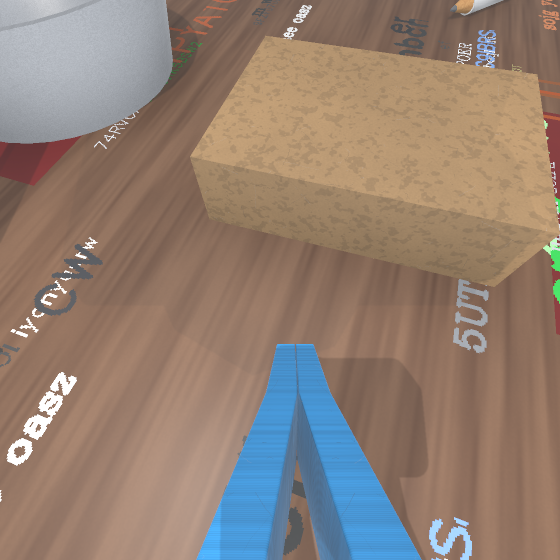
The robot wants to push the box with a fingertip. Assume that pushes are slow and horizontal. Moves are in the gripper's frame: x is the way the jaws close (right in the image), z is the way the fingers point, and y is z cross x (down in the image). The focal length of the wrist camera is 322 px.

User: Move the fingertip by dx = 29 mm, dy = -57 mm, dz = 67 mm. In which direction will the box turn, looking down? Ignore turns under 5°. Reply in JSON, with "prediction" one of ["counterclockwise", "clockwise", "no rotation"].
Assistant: {"prediction": "no rotation"}

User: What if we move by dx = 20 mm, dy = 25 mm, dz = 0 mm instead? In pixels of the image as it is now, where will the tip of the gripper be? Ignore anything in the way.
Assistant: (358, 441)

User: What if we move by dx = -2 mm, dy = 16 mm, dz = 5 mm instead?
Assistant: (288, 408)

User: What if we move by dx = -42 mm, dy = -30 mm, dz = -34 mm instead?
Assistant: (31, 351)

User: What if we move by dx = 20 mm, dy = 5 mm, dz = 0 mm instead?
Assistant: (364, 391)
